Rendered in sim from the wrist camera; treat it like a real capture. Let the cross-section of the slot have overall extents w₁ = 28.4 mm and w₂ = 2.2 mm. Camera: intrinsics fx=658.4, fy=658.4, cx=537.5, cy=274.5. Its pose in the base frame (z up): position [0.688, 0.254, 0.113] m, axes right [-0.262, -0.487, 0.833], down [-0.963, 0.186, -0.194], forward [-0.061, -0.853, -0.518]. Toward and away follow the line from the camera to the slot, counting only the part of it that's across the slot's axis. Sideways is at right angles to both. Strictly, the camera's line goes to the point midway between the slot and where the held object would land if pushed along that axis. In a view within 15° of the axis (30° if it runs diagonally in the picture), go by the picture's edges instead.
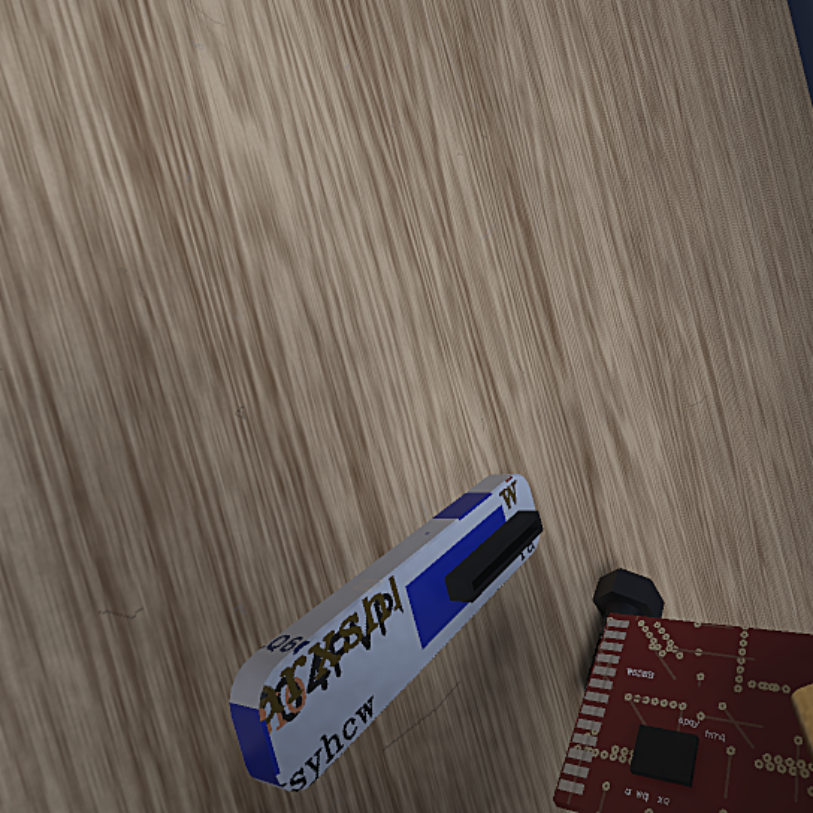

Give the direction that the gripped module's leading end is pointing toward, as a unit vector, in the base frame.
[0.06, 0.04, -1.00]
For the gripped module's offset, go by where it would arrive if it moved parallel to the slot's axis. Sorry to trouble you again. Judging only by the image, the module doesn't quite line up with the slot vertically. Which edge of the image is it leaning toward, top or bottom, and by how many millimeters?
Bottom, 22.7 mm
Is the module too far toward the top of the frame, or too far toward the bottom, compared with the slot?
Too far toward the bottom
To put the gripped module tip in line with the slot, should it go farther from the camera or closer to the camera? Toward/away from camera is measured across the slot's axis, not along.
Farther
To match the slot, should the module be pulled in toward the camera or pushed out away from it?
Pushed out
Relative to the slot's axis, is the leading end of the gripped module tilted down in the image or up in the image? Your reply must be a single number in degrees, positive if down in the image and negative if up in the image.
-1
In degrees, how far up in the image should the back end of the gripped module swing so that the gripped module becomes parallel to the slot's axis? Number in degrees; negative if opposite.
1
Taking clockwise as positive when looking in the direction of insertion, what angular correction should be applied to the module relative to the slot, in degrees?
20°
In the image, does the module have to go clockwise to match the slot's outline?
Yes.
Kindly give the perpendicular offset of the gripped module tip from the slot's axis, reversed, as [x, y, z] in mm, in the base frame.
[-1.4, -40.7, 0.0]
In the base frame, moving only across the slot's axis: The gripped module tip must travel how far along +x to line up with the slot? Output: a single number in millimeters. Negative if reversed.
-1.4
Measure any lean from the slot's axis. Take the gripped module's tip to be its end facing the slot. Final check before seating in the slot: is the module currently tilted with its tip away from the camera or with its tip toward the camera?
It is tilted with its tip 4° toward the camera.
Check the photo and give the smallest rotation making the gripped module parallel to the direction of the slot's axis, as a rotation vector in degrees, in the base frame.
[-3, 3, 0]
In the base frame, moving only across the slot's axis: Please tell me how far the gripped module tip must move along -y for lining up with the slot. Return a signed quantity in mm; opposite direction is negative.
40.7
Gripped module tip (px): (585, 699)
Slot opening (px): (507, 552)
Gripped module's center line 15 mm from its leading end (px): (682, 716)
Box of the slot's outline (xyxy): [471, 519, 538, 591]
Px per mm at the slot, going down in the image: 4.6
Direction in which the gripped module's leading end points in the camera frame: [-0.87, 0.15, 0.48]
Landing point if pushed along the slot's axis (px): (388, 667)
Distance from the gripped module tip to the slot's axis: 40.7 mm
